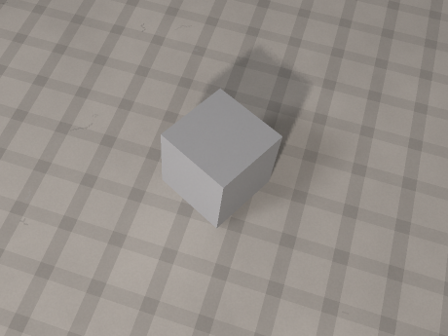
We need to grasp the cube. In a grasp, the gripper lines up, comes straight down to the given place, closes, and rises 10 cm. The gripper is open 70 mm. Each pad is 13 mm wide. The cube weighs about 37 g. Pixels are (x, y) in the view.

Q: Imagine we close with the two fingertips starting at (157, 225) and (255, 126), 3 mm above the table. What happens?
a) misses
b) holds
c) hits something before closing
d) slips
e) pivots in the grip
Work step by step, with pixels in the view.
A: Way in: clear.
The fingers overlap it by 32 mm from their tips.
Width at the pads: 35 mm
Once gripped, the pads press on it head-on.
Weight: about 37 g
Center of mass: (218, 159), 4 mm horizontally from the middle of where it's gripped
The pads can hold that.
Answer: b
